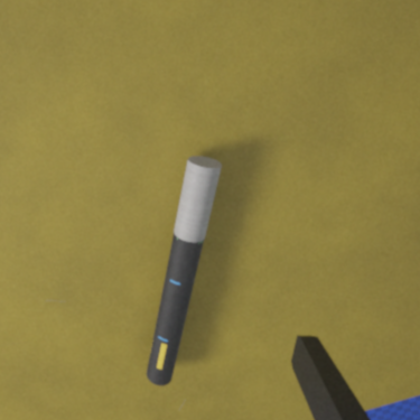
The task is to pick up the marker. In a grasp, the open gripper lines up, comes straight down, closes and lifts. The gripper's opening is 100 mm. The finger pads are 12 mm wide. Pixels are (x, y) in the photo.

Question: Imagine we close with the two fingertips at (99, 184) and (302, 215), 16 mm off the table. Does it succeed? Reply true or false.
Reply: false
